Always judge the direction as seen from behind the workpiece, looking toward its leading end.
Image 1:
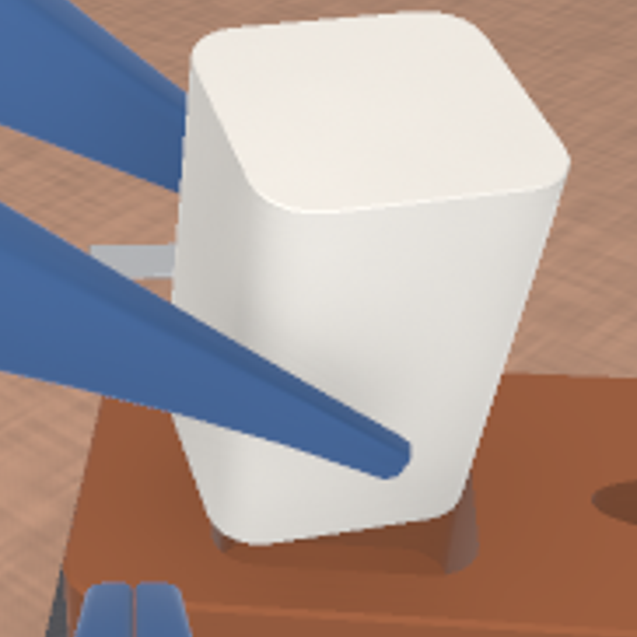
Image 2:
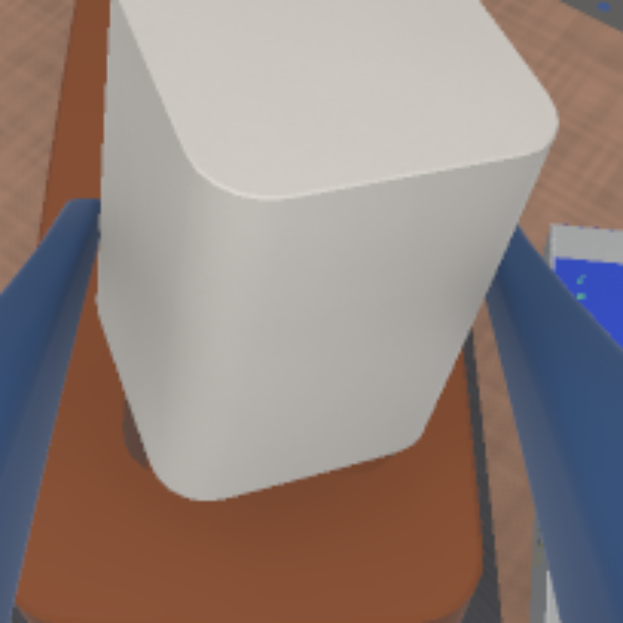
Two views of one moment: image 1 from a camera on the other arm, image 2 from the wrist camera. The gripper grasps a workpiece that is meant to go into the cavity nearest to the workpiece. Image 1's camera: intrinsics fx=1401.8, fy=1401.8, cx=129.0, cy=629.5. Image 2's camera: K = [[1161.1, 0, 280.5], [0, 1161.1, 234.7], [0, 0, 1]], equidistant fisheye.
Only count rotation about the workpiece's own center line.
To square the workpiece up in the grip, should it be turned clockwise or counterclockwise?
Clockwise
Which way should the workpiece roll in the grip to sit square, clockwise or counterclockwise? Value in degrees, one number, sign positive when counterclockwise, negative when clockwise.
-20.9
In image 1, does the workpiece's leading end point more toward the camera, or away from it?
Away
